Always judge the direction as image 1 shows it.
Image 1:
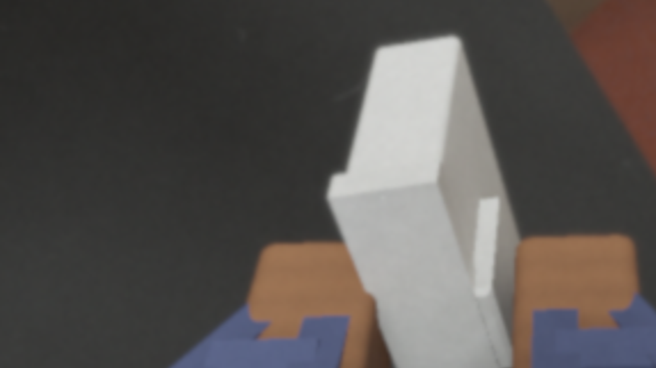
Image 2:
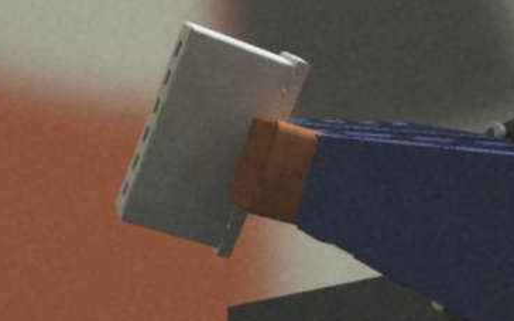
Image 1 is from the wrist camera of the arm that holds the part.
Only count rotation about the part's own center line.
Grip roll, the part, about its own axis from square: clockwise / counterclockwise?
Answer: Counterclockwise
